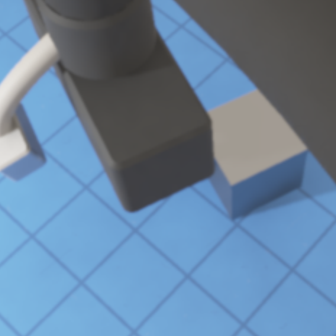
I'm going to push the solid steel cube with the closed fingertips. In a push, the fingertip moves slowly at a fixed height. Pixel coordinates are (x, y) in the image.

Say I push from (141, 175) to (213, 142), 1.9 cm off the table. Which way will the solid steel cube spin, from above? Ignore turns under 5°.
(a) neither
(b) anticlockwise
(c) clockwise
c
